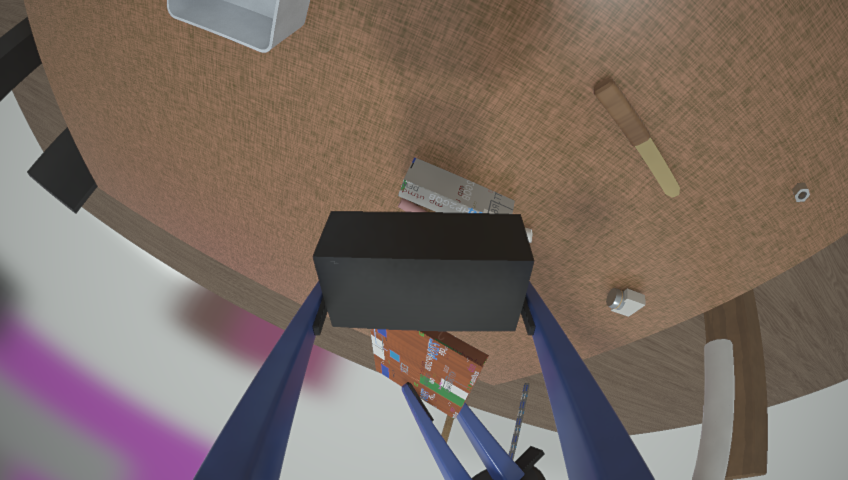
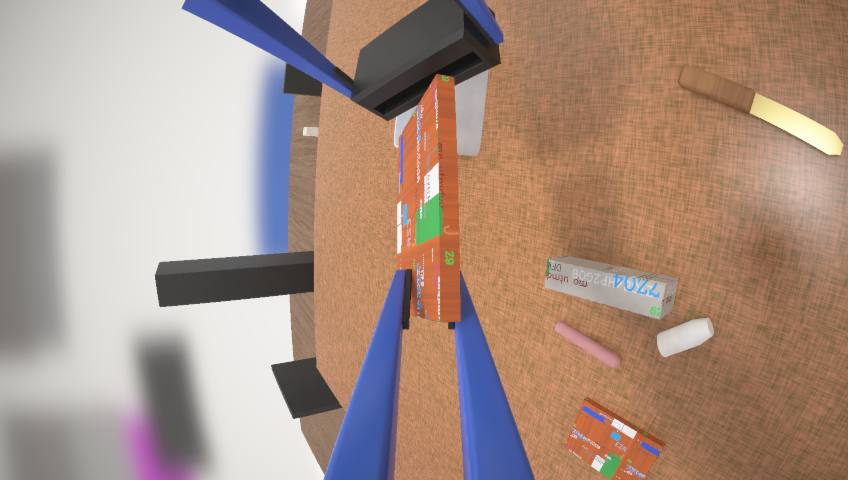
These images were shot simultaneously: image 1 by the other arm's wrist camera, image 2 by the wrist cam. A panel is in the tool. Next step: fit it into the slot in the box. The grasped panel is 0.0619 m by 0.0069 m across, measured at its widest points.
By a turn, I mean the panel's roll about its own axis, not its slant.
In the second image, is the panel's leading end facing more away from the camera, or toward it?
Away

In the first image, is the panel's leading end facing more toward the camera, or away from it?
Toward

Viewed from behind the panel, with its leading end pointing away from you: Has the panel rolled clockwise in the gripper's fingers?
Yes
